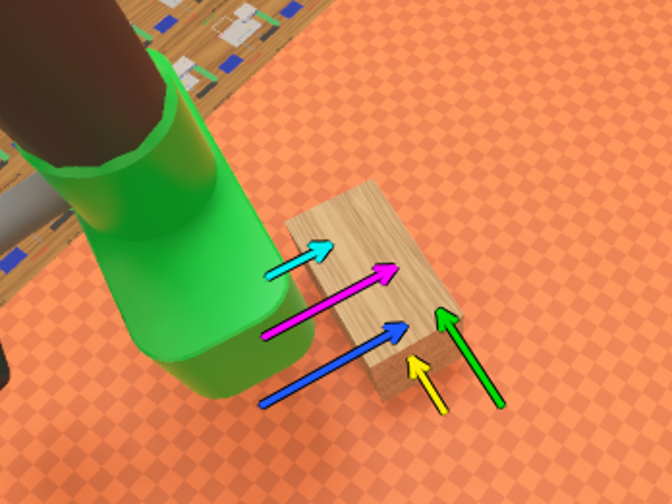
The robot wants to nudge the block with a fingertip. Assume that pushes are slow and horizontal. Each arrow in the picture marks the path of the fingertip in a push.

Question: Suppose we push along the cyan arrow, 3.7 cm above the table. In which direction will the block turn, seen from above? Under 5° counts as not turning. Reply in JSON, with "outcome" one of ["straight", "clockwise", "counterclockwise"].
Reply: {"outcome": "clockwise"}

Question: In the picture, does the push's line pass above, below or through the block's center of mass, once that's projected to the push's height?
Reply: Above it
